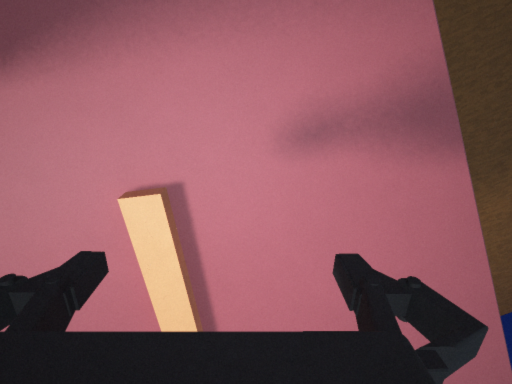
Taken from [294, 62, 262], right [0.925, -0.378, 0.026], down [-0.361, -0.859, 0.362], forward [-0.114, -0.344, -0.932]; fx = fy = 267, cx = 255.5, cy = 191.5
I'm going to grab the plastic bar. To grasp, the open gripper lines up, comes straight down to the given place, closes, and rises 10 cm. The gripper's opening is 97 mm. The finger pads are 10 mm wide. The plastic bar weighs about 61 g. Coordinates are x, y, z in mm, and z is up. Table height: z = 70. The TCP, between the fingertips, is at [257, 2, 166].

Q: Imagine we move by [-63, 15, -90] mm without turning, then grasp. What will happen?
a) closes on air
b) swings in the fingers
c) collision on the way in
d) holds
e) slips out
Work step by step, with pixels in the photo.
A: Open fingertips: [82, 200] and [212, 202]
Their height above the table: 6 mm
Way in: clear.
The fingers overlap it by 8 mm from their tips.
Width at the pads: 32 mm
Once gripped, the pads press on it about 5° from head-on.
Weight: about 61 g
Center of mass: [167, 276], 69 mm horizontally from the middle of where it's gripped
The pads can hold that.
Answer: d

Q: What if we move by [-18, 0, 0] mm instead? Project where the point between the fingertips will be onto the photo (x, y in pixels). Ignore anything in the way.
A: [185, 276]

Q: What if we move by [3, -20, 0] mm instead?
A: [246, 293]

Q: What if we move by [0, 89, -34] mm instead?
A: [143, 58]

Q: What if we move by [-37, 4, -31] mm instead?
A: [163, 245]
